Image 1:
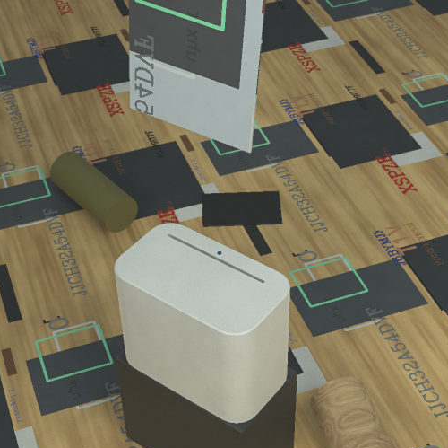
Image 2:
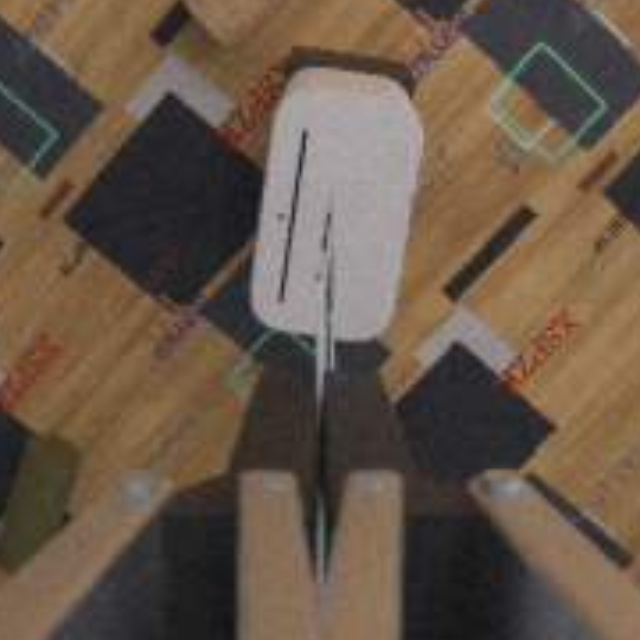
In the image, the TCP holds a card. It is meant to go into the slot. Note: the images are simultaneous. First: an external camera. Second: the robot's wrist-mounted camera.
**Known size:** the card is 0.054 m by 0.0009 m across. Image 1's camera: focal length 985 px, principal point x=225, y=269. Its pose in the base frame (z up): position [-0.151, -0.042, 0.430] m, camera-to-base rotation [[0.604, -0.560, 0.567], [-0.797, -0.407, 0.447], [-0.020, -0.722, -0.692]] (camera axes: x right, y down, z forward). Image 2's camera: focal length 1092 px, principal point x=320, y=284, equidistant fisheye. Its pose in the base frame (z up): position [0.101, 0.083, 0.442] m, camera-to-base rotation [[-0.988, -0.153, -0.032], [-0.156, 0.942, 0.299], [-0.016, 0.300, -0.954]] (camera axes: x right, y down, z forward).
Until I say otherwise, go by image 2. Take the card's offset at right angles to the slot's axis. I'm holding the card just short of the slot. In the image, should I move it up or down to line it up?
up
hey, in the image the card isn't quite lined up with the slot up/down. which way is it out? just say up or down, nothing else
down
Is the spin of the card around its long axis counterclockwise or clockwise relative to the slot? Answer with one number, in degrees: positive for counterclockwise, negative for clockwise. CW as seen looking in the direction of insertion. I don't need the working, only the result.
8
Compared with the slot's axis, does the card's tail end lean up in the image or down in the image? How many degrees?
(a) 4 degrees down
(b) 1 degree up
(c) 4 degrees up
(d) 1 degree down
c
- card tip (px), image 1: x=189, y=129
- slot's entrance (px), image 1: x=214, y=257
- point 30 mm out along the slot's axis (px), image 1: x=212, y=206
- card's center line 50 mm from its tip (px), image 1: x=193, y=15
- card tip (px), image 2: x=332, y=308
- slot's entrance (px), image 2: x=292, y=218
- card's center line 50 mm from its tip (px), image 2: x=325, y=374
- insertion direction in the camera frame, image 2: [0.02, -0.30, 0.95]
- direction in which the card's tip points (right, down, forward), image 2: [0.04, -0.23, 0.97]
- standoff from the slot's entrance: 77.7 mm
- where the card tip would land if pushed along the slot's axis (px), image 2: x=333, y=225
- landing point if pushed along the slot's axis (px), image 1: x=197, y=273
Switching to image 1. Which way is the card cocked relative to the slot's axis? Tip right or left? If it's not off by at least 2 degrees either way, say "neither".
left
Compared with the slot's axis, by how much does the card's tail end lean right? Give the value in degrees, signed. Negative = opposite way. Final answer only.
4
